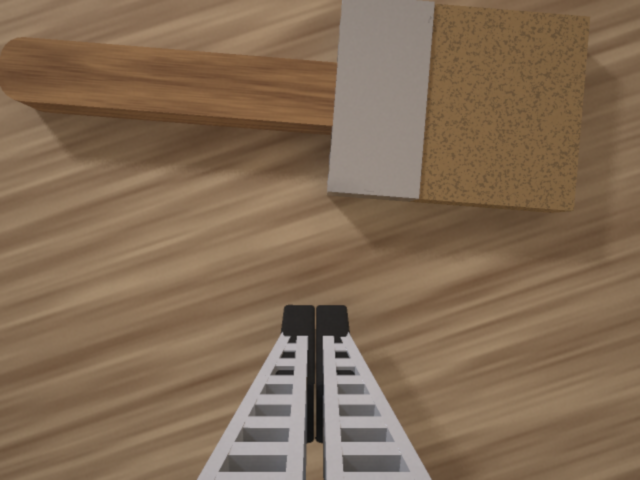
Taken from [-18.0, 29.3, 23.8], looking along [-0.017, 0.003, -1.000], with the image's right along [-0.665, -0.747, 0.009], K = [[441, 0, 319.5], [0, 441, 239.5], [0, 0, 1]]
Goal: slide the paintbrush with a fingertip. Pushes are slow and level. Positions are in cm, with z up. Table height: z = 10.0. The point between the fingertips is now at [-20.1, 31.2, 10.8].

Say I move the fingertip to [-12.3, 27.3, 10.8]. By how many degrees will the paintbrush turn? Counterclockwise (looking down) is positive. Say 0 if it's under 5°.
-23

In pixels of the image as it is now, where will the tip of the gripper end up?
[237, 42]

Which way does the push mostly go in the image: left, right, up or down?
up

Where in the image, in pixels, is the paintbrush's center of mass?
[355, 102]

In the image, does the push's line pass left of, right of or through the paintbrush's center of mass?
Left of it
